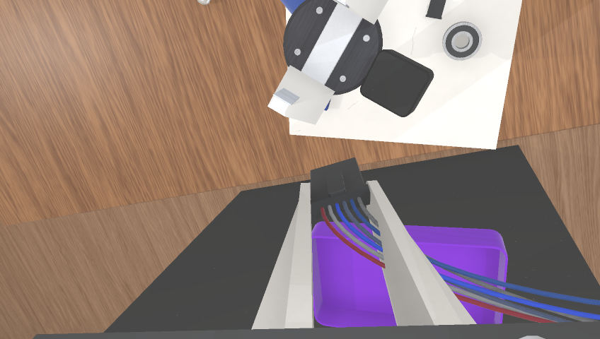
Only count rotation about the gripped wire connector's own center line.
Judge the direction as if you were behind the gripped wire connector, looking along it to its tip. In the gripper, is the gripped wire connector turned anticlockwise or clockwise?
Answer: Anticlockwise

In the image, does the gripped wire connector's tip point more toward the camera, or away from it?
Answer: Away

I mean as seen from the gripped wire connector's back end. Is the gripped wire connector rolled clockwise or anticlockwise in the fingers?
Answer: Anticlockwise

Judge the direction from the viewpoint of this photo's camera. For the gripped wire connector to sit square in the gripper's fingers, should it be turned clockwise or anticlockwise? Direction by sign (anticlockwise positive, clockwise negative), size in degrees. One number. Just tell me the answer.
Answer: -15.4
